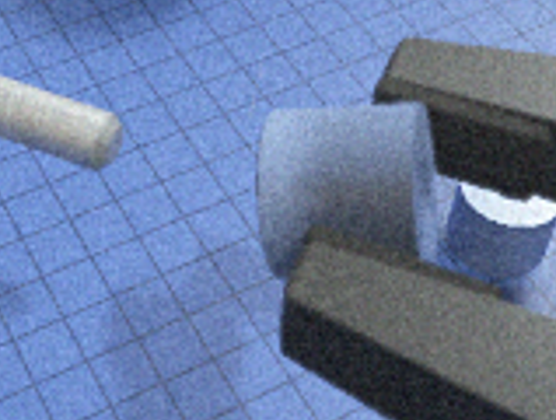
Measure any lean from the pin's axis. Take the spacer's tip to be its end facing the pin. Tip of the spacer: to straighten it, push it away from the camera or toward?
Toward
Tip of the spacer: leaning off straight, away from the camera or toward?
Away
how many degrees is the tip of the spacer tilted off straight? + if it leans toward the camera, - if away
-5°
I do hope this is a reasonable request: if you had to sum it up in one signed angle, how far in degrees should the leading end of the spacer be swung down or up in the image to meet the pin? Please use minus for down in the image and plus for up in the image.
+20°
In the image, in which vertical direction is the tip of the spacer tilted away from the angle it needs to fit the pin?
Down
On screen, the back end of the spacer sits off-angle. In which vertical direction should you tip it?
Down
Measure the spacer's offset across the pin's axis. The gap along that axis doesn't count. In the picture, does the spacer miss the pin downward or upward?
It misses upward in the picture.
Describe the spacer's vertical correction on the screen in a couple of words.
Move it down
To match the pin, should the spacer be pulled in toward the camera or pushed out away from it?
Pulled in
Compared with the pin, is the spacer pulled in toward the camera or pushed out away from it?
Pushed out
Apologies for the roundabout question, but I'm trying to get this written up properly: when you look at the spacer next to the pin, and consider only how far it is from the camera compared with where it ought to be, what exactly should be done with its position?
Move it closer to the camera
